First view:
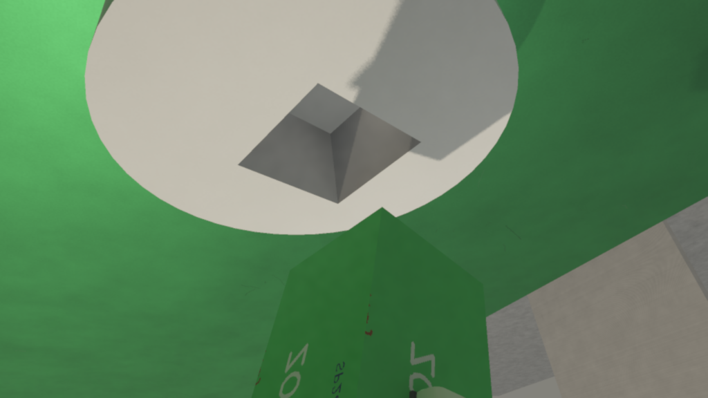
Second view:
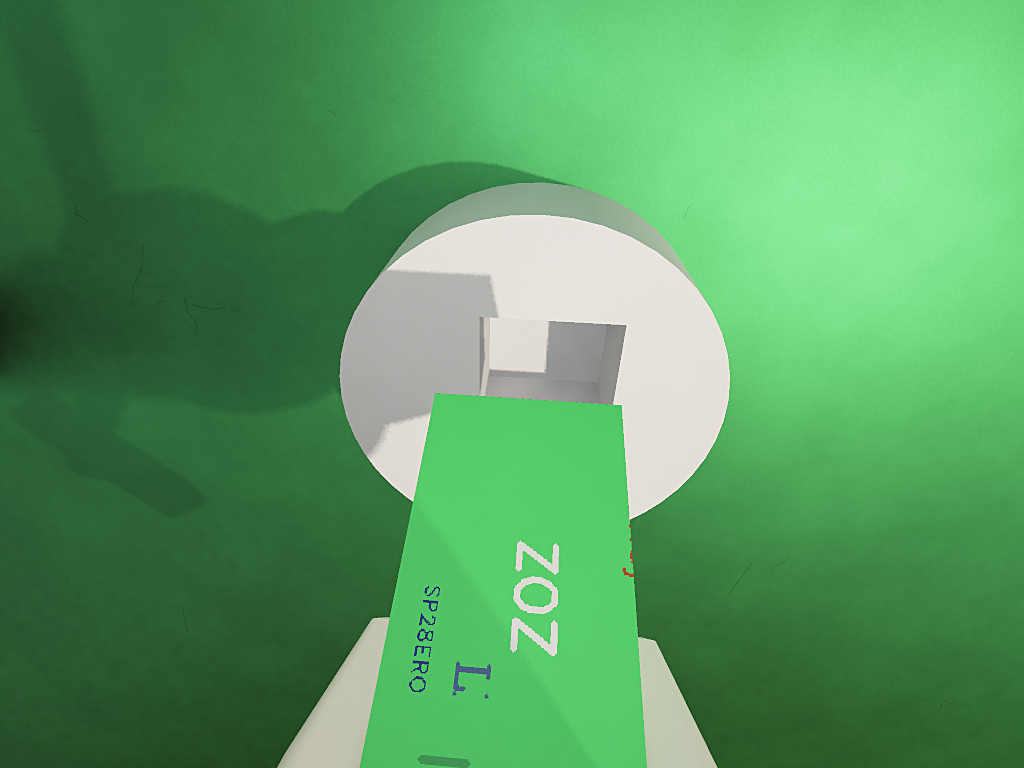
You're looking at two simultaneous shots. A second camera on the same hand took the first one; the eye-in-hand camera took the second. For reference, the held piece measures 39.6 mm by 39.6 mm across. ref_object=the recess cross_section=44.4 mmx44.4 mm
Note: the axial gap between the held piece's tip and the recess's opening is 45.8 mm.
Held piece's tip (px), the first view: [383, 276]
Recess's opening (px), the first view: [329, 153]
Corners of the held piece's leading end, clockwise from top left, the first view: [290, 269], [382, 206], [483, 283], [385, 329]
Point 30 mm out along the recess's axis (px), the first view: [337, 229]
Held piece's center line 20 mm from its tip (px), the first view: [376, 338]
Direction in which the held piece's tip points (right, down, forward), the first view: [0.14, -0.67, 0.73]
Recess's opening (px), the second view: [547, 382]
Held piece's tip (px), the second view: [524, 447]
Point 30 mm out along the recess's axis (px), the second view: [547, 441]
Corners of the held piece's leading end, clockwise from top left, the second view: [435, 392], [621, 404], [595, 490], [450, 479]
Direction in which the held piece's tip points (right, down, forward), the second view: [0.08, -0.79, 0.61]
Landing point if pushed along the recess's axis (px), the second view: [529, 353]
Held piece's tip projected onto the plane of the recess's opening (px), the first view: [364, 154]

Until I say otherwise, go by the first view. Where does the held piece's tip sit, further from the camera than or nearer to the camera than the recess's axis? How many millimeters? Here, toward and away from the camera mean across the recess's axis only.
3 mm further

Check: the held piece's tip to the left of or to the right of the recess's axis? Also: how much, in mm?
12 mm right

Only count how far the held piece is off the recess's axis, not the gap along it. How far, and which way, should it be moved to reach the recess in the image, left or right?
12 mm left

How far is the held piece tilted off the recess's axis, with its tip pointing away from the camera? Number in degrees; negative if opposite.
14
